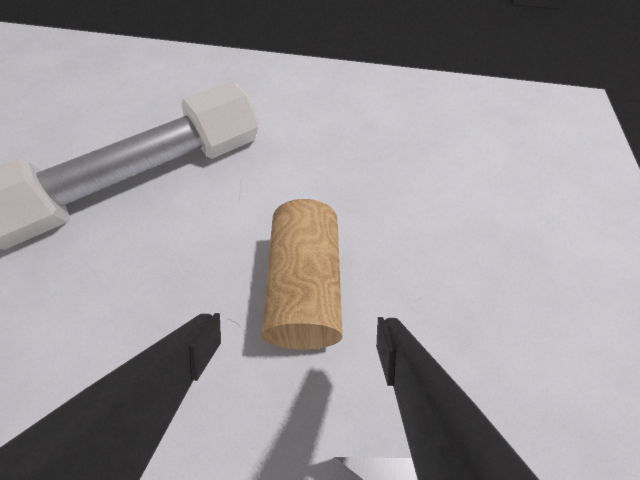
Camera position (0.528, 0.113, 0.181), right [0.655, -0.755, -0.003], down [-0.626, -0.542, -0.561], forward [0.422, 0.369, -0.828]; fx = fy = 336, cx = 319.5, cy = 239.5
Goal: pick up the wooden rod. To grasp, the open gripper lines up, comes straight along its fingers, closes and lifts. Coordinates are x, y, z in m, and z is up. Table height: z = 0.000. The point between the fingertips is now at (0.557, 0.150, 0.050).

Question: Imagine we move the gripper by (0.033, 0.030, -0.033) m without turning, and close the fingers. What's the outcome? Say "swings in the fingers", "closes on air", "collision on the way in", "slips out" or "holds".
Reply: holds

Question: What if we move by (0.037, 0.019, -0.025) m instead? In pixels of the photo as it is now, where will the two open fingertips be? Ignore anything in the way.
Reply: (263, 270) and (381, 272)

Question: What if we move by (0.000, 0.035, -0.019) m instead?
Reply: (184, 295) and (312, 298)
